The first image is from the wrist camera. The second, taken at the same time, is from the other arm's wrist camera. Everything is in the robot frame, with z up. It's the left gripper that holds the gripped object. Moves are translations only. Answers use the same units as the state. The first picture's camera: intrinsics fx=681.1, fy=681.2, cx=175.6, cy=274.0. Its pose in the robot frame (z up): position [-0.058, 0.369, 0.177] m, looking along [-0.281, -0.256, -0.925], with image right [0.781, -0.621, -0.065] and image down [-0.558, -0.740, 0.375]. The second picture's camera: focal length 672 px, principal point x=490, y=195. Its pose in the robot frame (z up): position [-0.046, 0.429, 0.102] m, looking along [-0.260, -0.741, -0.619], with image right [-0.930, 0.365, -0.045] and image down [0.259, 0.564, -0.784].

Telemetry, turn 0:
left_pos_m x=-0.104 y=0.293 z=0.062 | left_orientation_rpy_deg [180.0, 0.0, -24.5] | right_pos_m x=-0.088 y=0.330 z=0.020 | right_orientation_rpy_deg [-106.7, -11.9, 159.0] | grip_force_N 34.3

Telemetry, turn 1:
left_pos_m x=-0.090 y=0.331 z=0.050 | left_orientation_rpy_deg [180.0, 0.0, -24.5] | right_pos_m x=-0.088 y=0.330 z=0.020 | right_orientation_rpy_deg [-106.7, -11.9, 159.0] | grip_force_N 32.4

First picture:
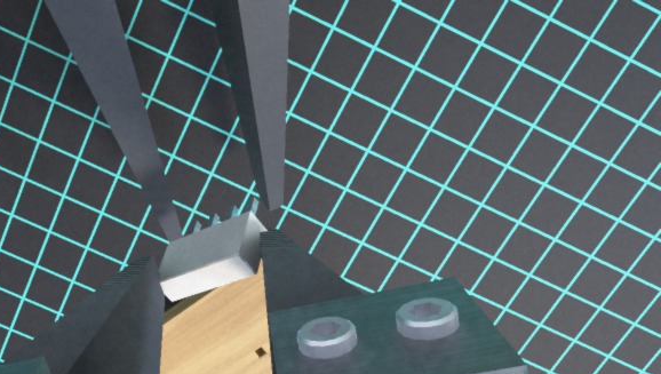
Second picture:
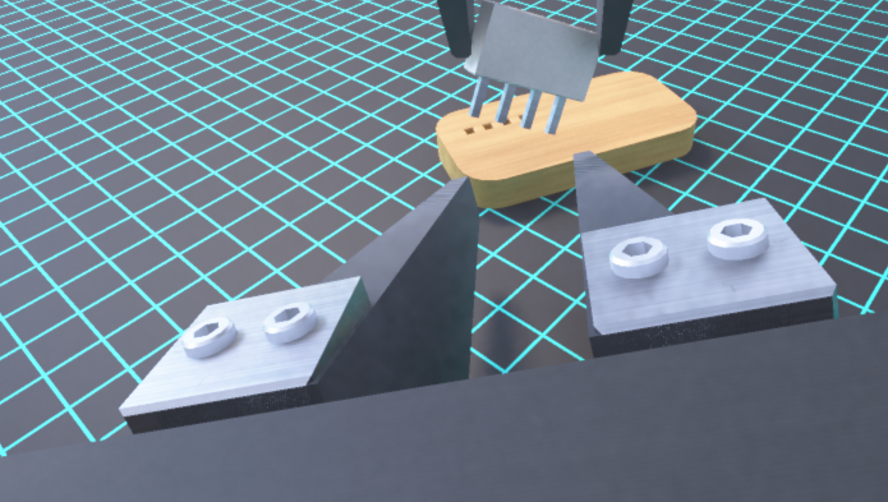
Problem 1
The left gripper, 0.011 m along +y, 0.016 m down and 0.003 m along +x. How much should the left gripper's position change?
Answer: x=0.003 y=0.011 z=-0.016
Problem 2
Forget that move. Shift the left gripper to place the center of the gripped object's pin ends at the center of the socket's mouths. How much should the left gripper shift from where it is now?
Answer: x=-0.014 y=-0.045 z=-0.030
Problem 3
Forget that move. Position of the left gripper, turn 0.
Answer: x=-0.104 y=0.293 z=0.062
